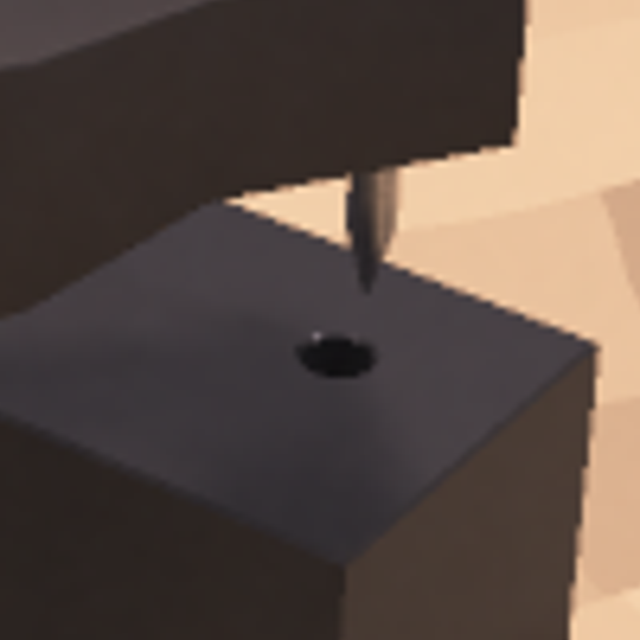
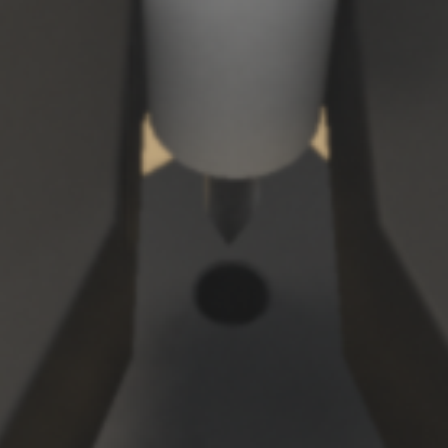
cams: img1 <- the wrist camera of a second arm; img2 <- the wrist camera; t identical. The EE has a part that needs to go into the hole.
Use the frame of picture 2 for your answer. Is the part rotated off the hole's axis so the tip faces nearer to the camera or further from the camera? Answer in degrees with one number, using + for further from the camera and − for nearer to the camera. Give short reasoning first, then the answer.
If it were straight, the part would be seen about 29° from end-on
It's seen about 29° from end-on
Its rear end leans 29 - 29 = 0°
=> 0
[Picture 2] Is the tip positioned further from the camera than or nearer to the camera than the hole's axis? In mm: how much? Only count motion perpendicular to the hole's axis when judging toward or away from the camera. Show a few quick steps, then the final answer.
Picture 2: tip at (228,241), hole at (231,292)
Picture 1: tip at (366,290), hole at (337,354)
Let g be the gap along the axis, d the offset away from picture 2's camera, and s the offset to the right in picture 2
s ≈ -0.4 mm
In picture 2 it looks 4.5 mm out along the axis: 0.44 g + 0.9 d = 4.5
In picture 1 it looks 5.3 mm out along the axis: 0.84 g + 0.19 d - 0.51 s = 5.3
Solving: g = 5.5 mm, d = 2.3 mm
=> Further, 2.3 mm
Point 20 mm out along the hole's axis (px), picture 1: (351,144)
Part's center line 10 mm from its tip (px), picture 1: (373,185)
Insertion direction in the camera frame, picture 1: [-0.03, 0.85, 0.53]
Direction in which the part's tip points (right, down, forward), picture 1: [-0.03, 0.85, 0.53]
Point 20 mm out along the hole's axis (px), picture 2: (237,177)
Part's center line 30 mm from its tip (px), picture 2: (237,23)
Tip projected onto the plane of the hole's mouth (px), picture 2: (227,270)
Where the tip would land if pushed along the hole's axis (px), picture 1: (362,348)
